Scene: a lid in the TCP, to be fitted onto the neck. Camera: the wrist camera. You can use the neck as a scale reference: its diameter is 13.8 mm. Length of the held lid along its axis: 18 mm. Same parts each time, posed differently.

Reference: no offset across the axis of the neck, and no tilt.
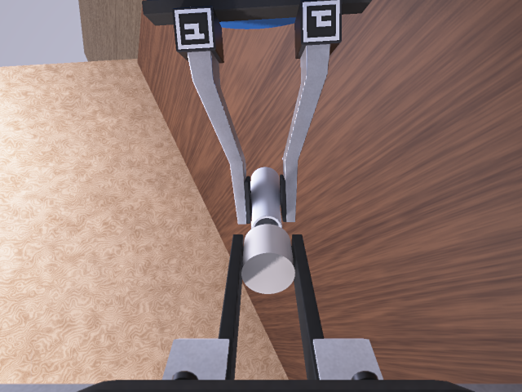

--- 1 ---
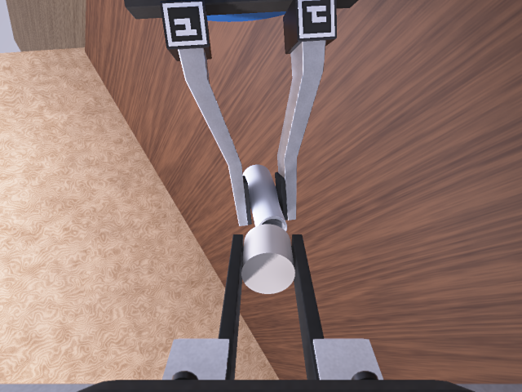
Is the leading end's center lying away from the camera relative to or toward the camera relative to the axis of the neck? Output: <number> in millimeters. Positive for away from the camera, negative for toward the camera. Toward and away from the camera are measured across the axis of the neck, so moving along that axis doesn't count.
-0.9

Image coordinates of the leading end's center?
(267, 243)

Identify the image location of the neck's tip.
(272, 229)

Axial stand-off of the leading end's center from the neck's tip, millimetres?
9.5 mm

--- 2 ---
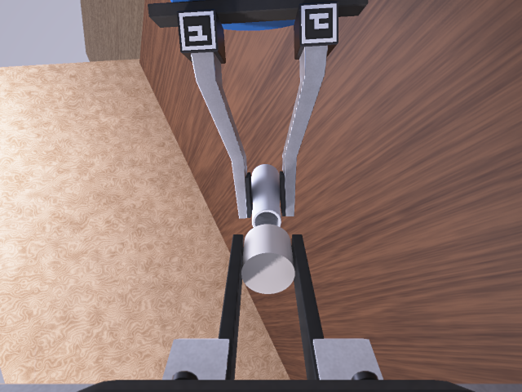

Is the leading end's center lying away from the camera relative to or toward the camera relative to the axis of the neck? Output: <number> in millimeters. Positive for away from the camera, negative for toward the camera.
-0.6

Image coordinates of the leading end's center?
(267, 243)

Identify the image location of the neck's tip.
(266, 222)

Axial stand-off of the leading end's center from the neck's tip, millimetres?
17.1 mm

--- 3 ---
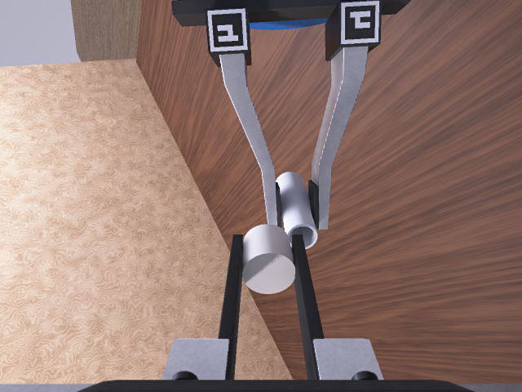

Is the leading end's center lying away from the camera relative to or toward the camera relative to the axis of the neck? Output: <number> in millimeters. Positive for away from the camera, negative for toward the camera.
-3.3

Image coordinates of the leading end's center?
(266, 243)

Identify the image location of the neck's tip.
(302, 237)

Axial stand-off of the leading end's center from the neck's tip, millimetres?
5.0 mm

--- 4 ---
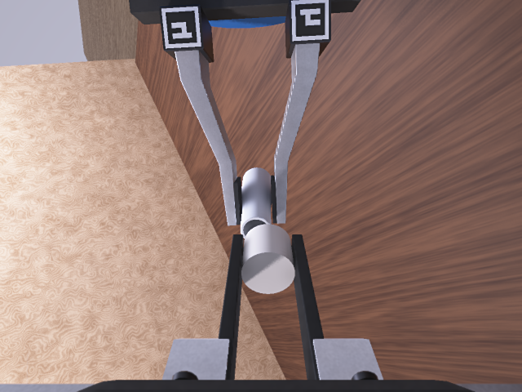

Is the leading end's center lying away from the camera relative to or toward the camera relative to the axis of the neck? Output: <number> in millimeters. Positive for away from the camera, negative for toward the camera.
0.4

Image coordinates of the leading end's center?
(267, 243)

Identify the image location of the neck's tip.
(255, 230)

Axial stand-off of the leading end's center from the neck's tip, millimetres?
9.0 mm

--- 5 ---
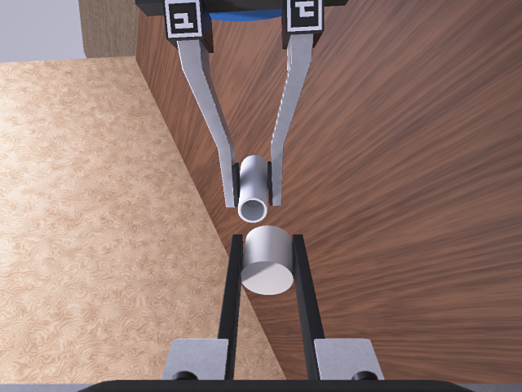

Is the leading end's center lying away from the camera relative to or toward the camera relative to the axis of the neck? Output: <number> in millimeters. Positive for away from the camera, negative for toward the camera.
3.7

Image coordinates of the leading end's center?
(269, 242)

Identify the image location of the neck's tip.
(252, 210)

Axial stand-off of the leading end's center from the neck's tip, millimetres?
19.8 mm
